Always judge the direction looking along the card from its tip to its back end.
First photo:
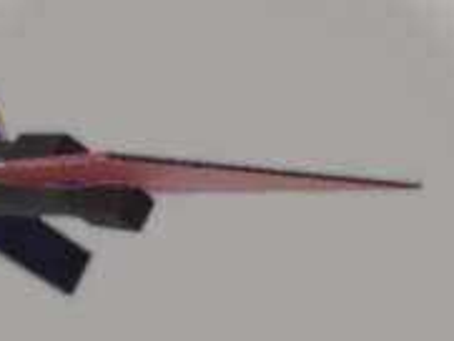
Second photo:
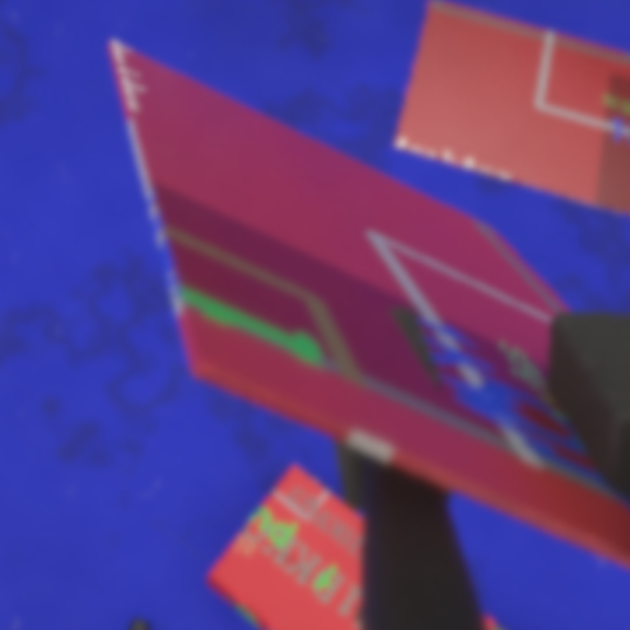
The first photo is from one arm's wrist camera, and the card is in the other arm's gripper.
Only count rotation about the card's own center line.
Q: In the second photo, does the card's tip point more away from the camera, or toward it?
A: away

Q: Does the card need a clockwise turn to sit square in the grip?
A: yes

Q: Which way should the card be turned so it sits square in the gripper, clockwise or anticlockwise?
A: clockwise
